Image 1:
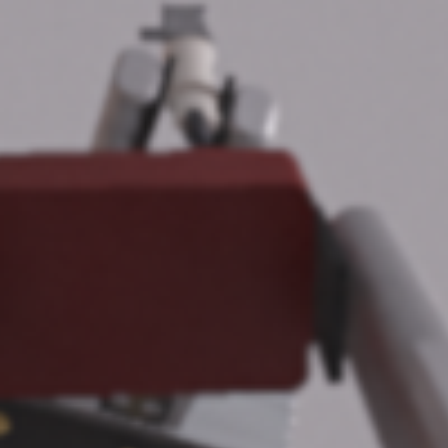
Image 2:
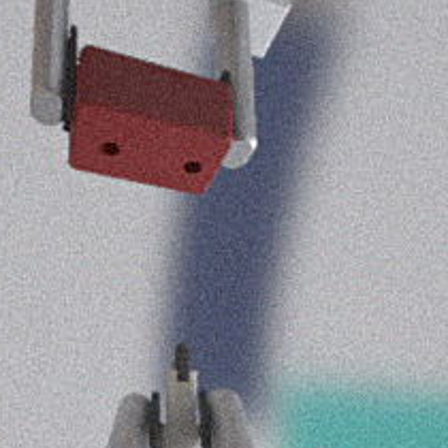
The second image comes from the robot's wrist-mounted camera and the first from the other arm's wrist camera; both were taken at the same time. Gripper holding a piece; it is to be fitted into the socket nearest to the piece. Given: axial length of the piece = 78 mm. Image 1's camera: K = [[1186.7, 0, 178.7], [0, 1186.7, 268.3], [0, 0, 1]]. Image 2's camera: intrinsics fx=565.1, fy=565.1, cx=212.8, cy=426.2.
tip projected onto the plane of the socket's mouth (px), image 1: (211, 241)
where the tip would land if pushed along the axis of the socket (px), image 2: (180, 164)
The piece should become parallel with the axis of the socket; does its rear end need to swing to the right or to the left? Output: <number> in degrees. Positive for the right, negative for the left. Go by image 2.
2
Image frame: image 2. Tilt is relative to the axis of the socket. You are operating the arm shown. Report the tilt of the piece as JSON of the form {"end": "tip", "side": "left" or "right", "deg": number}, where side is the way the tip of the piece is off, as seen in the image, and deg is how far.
{"end": "tip", "side": "right", "deg": 2}
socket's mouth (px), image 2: (192, 167)
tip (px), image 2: (182, 344)
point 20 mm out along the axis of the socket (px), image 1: (231, 193)
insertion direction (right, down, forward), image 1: [0.02, 0.35, -0.94]
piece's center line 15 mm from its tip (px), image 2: (181, 401)
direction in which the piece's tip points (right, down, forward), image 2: [0.01, -0.99, 0.11]
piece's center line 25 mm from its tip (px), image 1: (191, 93)
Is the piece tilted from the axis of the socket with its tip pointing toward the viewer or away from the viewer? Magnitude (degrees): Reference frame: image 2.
5 degrees toward
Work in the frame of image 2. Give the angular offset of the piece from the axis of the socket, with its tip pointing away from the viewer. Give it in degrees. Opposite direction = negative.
-5
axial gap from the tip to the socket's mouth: 0.0532 m
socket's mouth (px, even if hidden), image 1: (240, 238)
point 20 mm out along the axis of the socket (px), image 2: (193, 231)
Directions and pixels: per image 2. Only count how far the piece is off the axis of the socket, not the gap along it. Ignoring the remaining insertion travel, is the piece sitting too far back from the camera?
No.
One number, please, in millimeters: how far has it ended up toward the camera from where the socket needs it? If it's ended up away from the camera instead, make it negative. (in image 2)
+1.5 mm
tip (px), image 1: (196, 139)
